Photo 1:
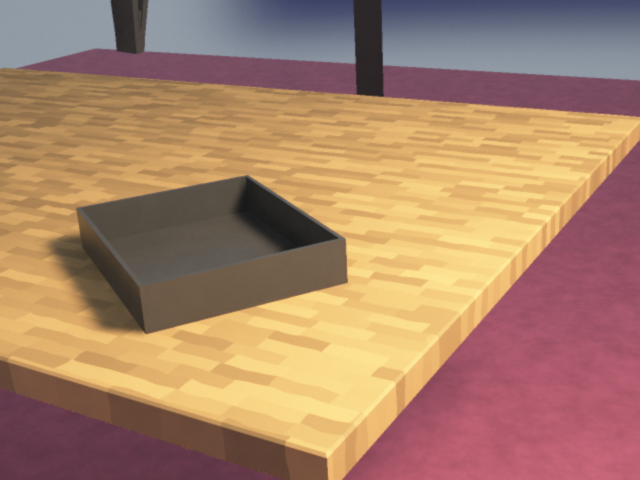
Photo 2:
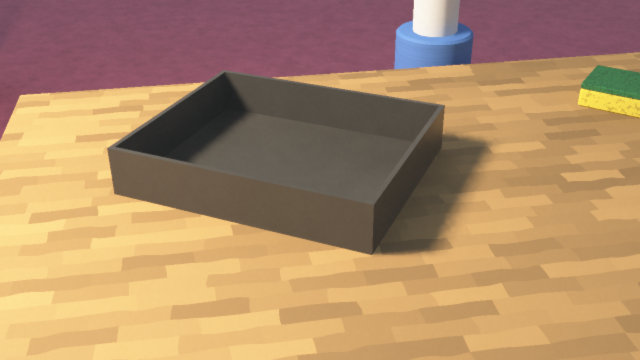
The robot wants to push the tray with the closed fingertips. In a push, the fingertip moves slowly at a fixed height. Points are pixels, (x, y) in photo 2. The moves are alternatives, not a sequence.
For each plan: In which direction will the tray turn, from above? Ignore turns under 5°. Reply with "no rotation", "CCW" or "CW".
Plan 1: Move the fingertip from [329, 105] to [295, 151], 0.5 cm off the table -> no rotation
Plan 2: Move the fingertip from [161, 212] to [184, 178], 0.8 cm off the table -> CW
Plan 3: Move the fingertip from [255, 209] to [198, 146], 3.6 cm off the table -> CW
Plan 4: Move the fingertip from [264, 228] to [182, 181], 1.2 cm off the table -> CW
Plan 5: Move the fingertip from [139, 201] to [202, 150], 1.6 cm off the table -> CW
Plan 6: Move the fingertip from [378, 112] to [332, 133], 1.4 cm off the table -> no rotation
